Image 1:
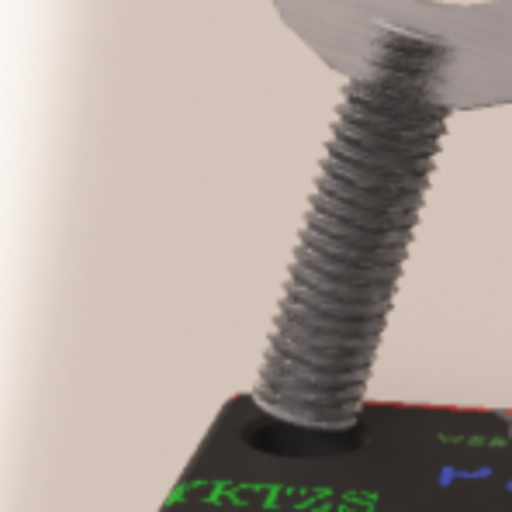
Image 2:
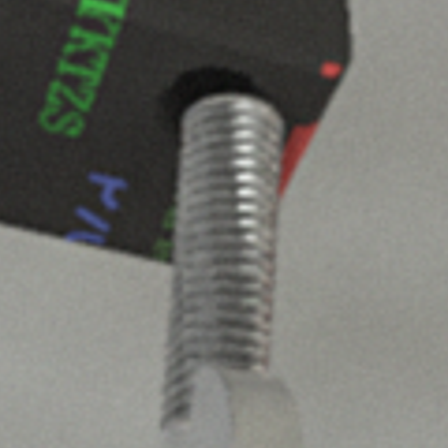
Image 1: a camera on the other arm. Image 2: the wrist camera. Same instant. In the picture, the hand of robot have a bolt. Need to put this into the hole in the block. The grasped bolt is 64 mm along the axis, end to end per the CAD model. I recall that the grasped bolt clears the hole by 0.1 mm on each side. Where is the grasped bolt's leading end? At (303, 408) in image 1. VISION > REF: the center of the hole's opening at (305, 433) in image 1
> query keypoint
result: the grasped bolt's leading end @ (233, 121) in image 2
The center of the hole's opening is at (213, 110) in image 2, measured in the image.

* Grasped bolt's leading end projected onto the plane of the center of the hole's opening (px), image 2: (233, 110)
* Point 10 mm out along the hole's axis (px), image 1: (307, 324)
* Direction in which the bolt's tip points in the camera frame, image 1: [-0.28, 0.91, 0.30]
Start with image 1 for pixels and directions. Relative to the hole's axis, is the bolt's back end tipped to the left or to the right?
Right
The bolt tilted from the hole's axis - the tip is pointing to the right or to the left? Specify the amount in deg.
Left, 15 degrees
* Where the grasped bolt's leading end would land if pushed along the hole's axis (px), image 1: (303, 425)
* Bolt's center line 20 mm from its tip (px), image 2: (222, 299)
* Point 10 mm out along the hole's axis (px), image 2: (212, 179)
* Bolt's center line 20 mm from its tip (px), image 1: (367, 195)
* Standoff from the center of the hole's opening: 1.6 mm
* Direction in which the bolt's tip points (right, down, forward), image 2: [0.06, -0.88, 0.47]
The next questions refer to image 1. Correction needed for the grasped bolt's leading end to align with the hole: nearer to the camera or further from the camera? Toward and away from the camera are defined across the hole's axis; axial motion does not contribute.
Nearer
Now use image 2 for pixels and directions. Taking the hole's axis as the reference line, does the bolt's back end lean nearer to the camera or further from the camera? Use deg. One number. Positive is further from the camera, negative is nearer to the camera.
15
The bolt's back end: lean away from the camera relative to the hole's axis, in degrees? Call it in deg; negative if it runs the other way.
15
